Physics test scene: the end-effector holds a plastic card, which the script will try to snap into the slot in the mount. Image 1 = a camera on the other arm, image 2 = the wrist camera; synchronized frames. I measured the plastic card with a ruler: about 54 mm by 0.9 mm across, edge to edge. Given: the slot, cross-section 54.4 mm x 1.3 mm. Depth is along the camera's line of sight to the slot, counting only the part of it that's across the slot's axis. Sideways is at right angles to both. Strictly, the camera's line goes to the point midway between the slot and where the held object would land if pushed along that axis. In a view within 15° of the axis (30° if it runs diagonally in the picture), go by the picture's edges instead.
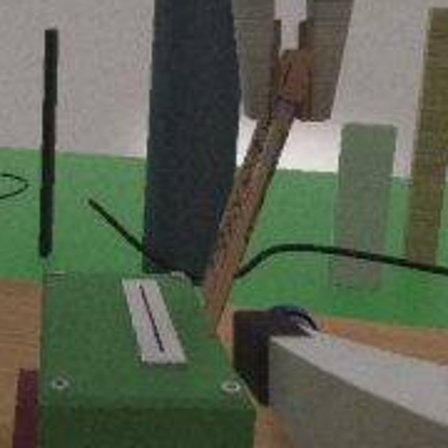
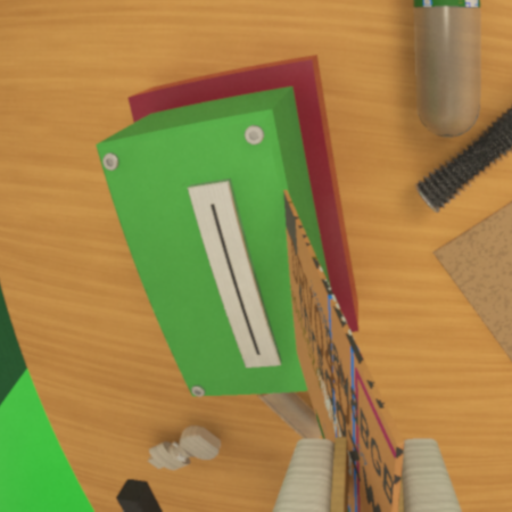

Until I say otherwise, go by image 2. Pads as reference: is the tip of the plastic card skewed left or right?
Left
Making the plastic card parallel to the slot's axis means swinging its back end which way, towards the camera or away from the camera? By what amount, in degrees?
Away, 7 deg
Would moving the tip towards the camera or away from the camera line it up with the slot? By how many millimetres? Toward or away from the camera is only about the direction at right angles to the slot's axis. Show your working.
Image 2: tip at (291, 278), slot at (236, 286)
Image 1: tip at (205, 307), slot at (150, 314)
Let g be the gap along the axis, d the offset away from image 2's camera, and s the offset to the right in image 2
s ≈ 14.8 mm
In image 2 it looks -8.1 mm out along the axis: 0.58 g + 0.81 d - 0.07 s = -8.1
In image 1 it looks 3.4 mm out along the axis: 0.93 g - 0.35 d - 0.13 s = 3.4
Solving: g = 1.9 mm, d = -10.1 mm
Answer: Away, 10.1 mm
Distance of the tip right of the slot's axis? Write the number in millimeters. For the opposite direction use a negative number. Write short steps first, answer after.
Tip at (291, 278), slot at (236, 286)
Gap along the axis ≈ 1.9 mm
Pushed straight in, it lands at (292, 275)
Its miss has a component of 50.0 px right
Scale that way ≈ 3.38 px/mm
Offset = 50.0 / 3.38 = 14.8 mm
Answer: 14.8
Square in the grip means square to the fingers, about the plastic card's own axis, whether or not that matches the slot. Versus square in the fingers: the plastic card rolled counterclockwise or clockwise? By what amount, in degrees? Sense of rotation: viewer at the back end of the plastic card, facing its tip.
0 deg
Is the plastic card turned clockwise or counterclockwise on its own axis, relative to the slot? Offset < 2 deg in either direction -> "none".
Clockwise
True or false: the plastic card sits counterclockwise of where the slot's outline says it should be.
False.
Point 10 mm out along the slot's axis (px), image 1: (151, 284)
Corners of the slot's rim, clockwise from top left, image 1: (138, 285), (142, 285), (164, 350), (159, 350)
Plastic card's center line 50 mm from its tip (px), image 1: (258, 161)
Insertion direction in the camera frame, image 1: [-0.04, 0.98, 0.17]
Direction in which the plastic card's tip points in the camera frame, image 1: [-0.30, 0.94, 0.16]
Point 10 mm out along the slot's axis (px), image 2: (228, 305)
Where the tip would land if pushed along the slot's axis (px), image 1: (204, 313)
